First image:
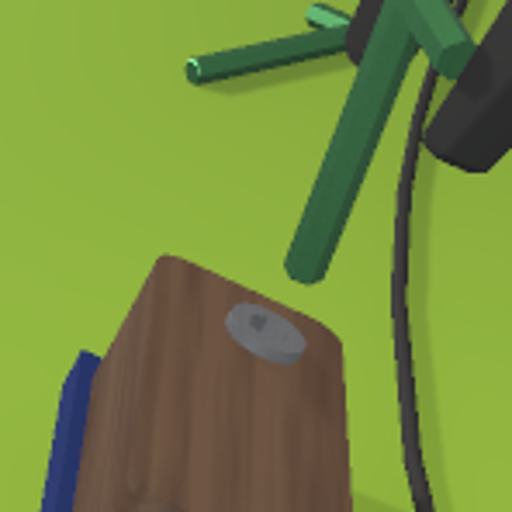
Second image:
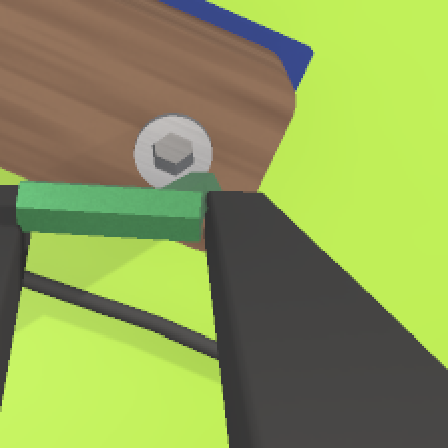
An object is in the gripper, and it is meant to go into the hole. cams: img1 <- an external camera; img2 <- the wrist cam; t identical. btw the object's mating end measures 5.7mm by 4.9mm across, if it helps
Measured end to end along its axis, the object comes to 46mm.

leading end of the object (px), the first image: (302, 274)
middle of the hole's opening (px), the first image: (268, 328)
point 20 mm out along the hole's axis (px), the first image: (341, 202)
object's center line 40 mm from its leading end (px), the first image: (404, 14)
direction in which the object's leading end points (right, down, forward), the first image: [-0.24, 0.75, 0.61]
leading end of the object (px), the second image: (201, 190)
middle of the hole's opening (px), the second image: (172, 154)
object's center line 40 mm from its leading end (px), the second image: (175, 211)
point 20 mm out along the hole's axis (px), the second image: (171, 193)
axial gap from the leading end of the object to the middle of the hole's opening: 7 mm
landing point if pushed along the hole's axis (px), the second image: (201, 176)
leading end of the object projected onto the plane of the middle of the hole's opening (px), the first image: (278, 315)

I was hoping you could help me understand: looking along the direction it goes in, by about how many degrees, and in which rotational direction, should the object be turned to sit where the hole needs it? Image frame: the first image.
21° clockwise

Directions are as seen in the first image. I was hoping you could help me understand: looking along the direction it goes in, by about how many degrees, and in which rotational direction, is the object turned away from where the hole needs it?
21° counterclockwise

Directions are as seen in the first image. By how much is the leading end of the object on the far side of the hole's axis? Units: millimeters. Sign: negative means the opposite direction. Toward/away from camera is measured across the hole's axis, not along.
+5

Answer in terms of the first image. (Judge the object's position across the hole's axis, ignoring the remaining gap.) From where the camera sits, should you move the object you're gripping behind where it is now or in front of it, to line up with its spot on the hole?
In front

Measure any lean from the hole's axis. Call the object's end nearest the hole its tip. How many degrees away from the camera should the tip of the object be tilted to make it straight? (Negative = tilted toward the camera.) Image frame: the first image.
-11°

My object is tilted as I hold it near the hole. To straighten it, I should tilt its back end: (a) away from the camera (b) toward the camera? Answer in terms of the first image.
a
